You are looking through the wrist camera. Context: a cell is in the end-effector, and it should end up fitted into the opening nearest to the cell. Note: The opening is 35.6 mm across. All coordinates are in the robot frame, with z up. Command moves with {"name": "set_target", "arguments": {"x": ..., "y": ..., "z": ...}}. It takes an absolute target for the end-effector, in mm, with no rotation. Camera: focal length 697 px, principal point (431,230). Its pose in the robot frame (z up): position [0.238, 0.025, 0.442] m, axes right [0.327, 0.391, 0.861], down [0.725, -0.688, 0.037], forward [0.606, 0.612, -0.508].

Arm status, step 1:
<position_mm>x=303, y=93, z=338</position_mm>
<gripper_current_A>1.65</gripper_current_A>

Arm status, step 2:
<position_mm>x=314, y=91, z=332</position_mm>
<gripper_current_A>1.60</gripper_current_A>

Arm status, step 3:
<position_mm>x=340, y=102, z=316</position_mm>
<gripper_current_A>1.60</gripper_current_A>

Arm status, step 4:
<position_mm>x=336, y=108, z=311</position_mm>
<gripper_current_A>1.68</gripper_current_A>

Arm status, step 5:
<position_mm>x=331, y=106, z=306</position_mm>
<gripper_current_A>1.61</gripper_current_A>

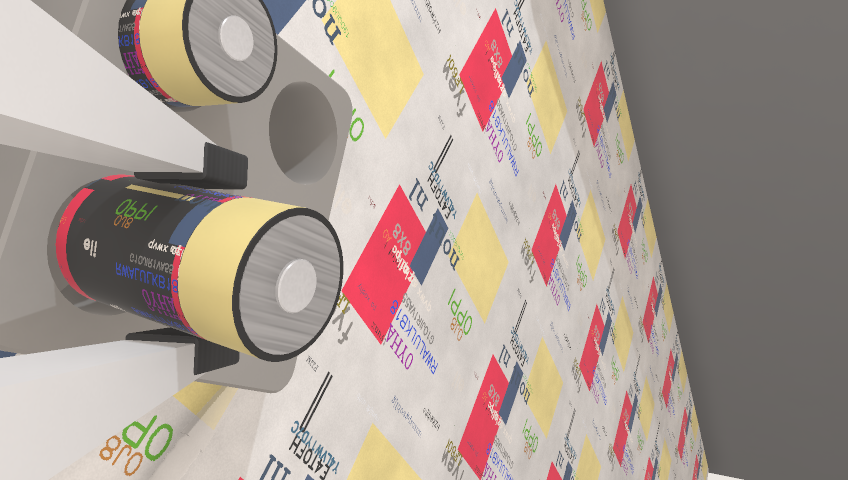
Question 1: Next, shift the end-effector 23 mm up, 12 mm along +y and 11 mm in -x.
{"name": "set_target", "arguments": {"x": 320, "y": 118, "z": 329}}

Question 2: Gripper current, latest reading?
1.61 A

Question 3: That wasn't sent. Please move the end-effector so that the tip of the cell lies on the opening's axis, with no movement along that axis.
{"name": "set_target", "arguments": {"x": 333, "y": 105, "z": 306}}

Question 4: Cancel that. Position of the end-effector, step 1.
x=303, y=93, z=338
